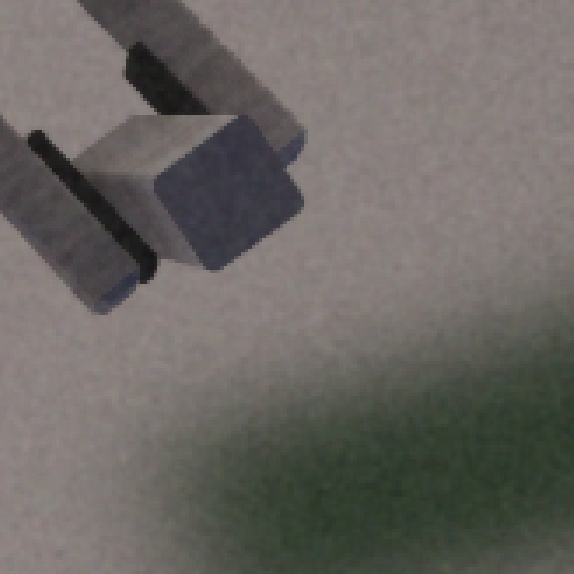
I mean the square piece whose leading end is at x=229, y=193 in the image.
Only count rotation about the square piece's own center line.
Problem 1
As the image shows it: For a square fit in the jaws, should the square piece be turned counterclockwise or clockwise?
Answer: Counterclockwise
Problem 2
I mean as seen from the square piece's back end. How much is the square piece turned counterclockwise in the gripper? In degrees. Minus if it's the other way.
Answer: 4
